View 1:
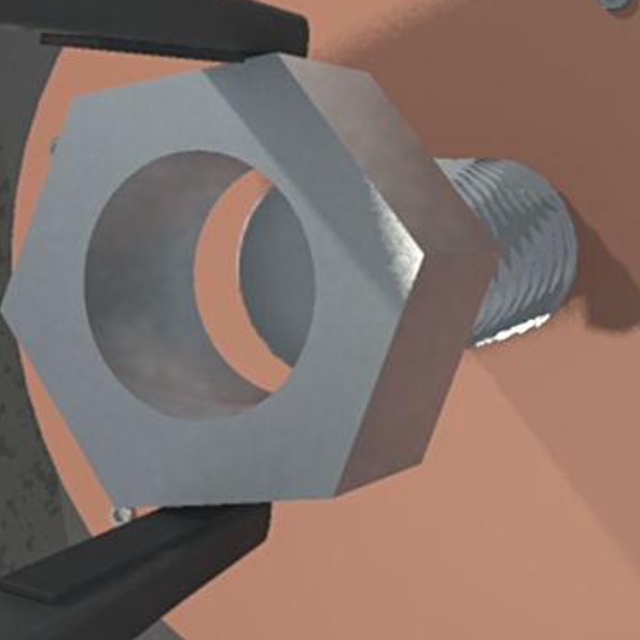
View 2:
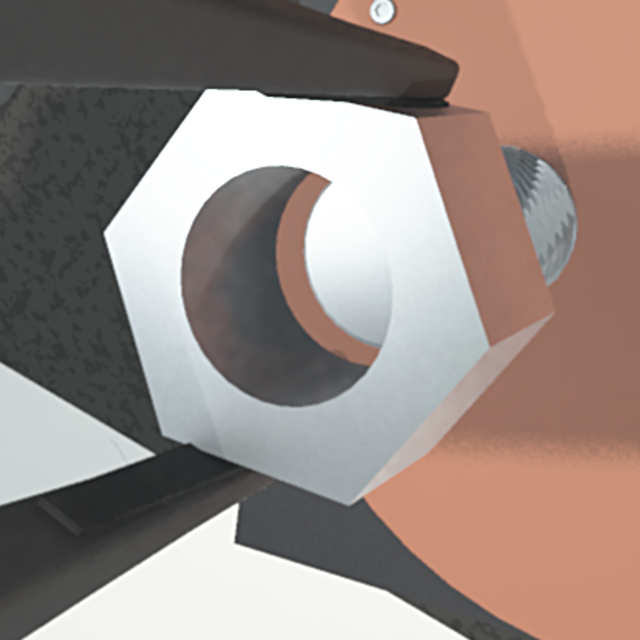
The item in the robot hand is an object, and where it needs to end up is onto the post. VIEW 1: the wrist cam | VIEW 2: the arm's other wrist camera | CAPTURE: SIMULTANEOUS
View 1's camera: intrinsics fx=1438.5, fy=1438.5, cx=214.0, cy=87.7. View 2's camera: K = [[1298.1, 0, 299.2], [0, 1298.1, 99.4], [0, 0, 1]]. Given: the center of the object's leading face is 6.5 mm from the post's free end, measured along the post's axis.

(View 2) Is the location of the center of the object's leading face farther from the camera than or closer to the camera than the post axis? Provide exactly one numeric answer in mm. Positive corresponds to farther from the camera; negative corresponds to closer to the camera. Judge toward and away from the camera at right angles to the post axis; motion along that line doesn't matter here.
0.0
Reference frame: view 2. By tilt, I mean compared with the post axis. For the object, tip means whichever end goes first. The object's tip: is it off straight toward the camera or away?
Toward, by 4°.
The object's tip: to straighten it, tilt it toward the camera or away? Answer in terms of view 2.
Away, by 4°.
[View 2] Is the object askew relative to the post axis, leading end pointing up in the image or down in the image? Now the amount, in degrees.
0°
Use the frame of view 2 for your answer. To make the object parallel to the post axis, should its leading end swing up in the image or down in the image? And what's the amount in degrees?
0°
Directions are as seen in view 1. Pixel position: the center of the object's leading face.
[295, 276]
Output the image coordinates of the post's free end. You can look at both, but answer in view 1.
[325, 272]
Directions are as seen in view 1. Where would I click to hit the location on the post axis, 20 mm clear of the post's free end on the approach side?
[225, 287]
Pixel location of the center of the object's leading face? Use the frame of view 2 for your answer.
[369, 259]
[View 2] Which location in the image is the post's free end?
[390, 253]
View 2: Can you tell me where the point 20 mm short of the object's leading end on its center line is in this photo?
[283, 285]
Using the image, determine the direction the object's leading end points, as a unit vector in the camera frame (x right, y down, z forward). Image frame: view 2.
[0.47, -0.02, 0.88]
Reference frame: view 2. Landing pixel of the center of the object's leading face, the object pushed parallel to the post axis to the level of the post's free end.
[389, 253]
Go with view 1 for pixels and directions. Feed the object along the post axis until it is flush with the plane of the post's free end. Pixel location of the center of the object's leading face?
[326, 272]
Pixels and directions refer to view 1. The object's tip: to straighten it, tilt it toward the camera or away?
Toward, by 3°.
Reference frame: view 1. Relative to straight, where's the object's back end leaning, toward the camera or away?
It's leaning toward the camera.
